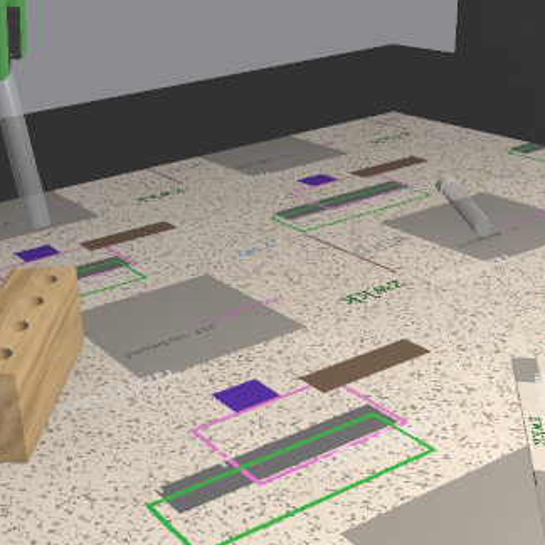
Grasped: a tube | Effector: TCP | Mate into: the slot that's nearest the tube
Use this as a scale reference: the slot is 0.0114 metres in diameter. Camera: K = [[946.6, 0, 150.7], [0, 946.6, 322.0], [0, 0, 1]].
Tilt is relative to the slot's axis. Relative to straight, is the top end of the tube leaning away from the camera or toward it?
It leans 16 degrees away from the camera.
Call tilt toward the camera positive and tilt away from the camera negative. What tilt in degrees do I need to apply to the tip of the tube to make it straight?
-16°
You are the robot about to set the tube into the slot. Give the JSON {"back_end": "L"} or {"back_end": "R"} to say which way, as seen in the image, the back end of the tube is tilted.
{"back_end": "L"}
